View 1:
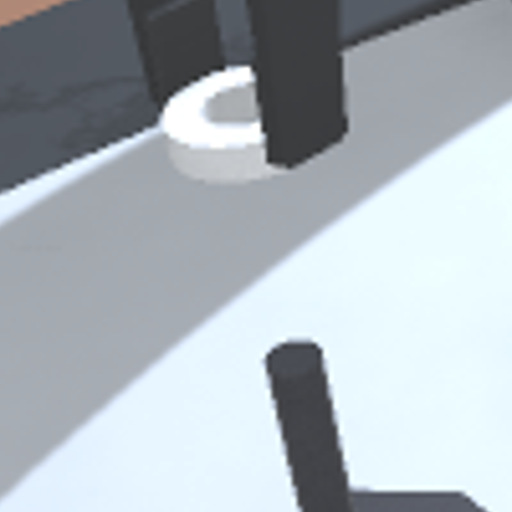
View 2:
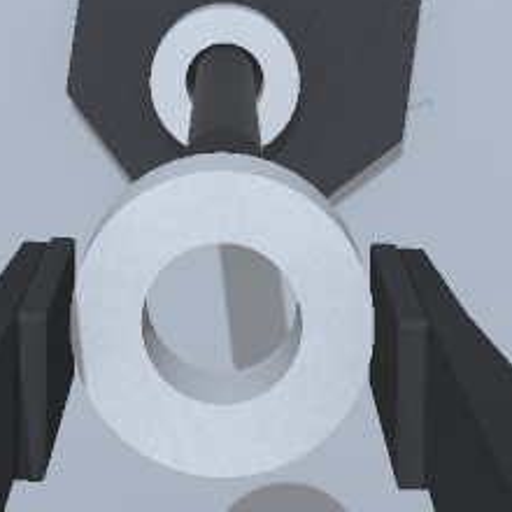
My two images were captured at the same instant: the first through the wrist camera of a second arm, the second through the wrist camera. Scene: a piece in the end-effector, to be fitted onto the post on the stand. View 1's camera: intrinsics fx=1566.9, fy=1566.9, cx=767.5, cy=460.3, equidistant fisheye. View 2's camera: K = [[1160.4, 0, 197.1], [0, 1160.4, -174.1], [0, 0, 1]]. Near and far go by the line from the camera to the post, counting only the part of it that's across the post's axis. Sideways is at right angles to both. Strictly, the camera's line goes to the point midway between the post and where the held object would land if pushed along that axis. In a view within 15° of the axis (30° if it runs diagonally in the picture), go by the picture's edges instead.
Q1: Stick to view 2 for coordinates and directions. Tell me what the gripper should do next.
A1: It's lined up and straight, so guide it straight on.
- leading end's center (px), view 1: [251, 139]
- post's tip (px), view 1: [293, 357]
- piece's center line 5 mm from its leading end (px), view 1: [246, 111]
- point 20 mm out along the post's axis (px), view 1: [274, 262]
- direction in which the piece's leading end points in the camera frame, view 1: [-0.02, 0.74, 0.67]
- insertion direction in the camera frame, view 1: [-0.02, 0.74, 0.67]
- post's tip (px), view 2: [223, 167]
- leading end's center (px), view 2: [222, 295]
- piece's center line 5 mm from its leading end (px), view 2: [221, 317]
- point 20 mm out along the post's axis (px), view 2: [223, 216]
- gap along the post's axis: 43.4 mm
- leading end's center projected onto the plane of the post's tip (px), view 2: [223, 167]
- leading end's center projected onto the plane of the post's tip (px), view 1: [293, 357]
